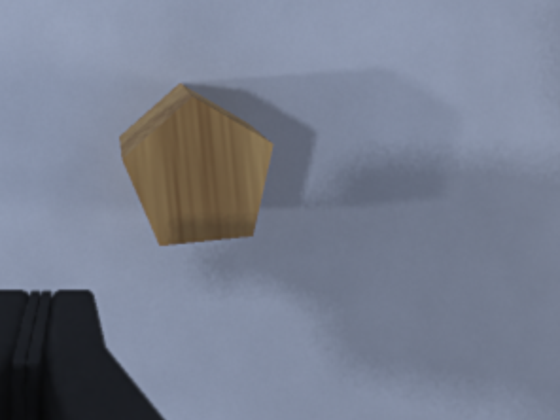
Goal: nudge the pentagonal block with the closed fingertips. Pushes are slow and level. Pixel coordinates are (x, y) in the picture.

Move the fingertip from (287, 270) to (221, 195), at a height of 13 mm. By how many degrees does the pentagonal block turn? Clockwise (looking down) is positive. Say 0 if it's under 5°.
0
